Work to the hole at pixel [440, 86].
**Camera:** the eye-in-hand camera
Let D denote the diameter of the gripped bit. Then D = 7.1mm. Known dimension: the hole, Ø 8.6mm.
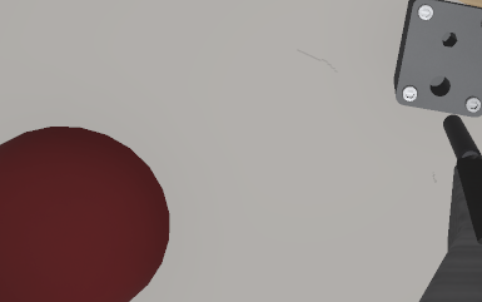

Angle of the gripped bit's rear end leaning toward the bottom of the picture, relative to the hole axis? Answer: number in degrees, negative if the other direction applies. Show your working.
Leading end at [452, 123]
30 mm back along its center line: [466, 151]
If it were straight, that would be at [466, 151]
The difference has a component of 0.0 px toward the top of the picture
At about 3.23 px/mm, that's 0.0 / 3.23 = 0.0 mm
Its rear end leans asin(0.0 / 30) = 0° that way
Answer: 0
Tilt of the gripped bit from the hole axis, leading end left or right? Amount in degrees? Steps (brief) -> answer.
Leading end at [452, 123]
30 mm back along its center line: [466, 151]
If it were straight, that would be at [466, 151]
The difference has a component of 0.0 px right
At about 3.28 px/mm, that's 0.0 / 3.28 = 0.0 mm
Its rear end leans asin(0.0 / 30) = 0° that way
Answer: 0 degrees
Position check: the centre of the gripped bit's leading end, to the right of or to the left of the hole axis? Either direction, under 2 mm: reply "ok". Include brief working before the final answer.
Leading end at [452, 123], hole at [440, 86]
Gap along the axis ≈ 29.1 mm
Pushed straight in, it lands at [442, 104]
Its miss has a component of 2.8 px right
Scale that way ≈ 2.4 px/mm
Offset = 2.8 / 2.4 = 1.2 mm
Answer: ok
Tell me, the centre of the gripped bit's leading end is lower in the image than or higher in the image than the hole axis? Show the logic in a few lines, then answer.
Leading end at [452, 123], hole at [440, 86]
Gap along the axis ≈ 29.1 mm
Pushed straight in, it lands at [442, 104]
Its miss has a component of 18.0 px toward the bottom of the picture
Scale that way ≈ 2.38 px/mm
Offset = 18.0 / 2.38 = 7.6 mm
Answer: Lower
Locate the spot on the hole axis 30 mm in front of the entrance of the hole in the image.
[449, 103]
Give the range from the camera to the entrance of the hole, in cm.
21.7 cm
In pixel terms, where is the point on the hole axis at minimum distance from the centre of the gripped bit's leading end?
[449, 103]
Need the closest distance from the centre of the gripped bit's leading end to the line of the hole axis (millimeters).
7.6 mm
